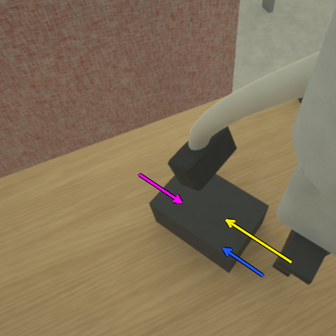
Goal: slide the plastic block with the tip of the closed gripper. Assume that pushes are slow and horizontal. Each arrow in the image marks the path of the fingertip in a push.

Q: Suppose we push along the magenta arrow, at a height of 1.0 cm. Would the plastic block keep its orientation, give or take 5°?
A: Yes.
